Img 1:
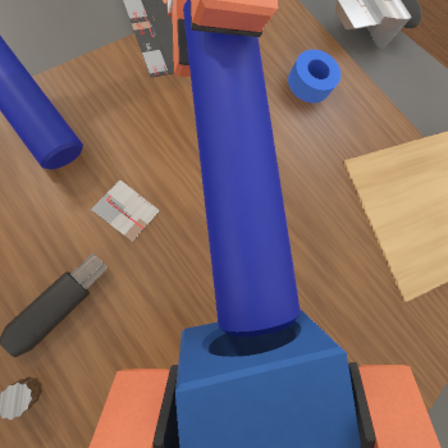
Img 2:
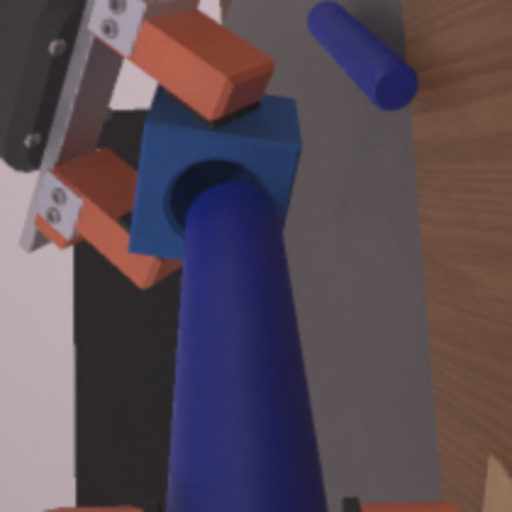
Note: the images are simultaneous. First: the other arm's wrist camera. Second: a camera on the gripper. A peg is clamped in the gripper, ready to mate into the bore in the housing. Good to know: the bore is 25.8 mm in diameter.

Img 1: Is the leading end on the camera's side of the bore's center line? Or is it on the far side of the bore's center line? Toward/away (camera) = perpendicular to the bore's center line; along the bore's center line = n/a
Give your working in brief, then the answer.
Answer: Img 1: leading end at (260, 324), bore at (252, 334)
Img 2: leading end at (233, 220), bore at (217, 205)
Let g be the gap along the axis, d the offset away from img 1's camera, and s the offset to the right in img 1
s ≈ 2.8 mm
In img 1 it looks 2.3 mm out along the axis: 0.95 g + 0.32 d = 2.3
In img 2 it looks 4.7 mm across the axis (right is positive): 0.98 d - 0.2 s = 4.7
Solving: g = 0.6 mm, d = 5.4 mm
So: far side
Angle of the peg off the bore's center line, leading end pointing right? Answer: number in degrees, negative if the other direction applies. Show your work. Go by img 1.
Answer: Leading end at (260, 324)
50 mm back along its center line: (239, 164)
If it were straight, that would be at (241, 163)
The difference has a component of 2.0 px left
At about 3.02 px/mm, that's 2.0 / 3.02 = 0.7 mm
Its rear end leans asin(0.7 / 50) = 1° that way, so its leading end points right
So: +1
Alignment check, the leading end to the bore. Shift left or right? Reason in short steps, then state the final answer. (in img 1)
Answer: Leading end at (260, 324), bore at (252, 334)
Gap along the axis ≈ 0.6 mm
Pushed straight in, it lands at (260, 326)
Its miss has a component of 9.5 px right
Scale that way ≈ 3.35 px/mm
Offset = 9.5 / 3.35 = 2.8 mm
So: left
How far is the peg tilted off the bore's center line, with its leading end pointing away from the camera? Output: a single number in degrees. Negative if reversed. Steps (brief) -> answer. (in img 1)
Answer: If it were straight, the peg would be seen about 73° from end-on
It's seen about 75° from end-on
Its rear end leans 75 - 73 = 2° away from the camera, so its leading end points towards the camera
So: -2
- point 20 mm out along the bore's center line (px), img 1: (243, 263)
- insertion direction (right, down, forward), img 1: [0.13, 0.98, -0.16]
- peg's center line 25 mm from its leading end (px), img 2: (235, 277)
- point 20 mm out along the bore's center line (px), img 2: (213, 248)
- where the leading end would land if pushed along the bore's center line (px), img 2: (233, 218)
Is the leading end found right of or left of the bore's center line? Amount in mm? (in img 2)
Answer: 4.6 mm right
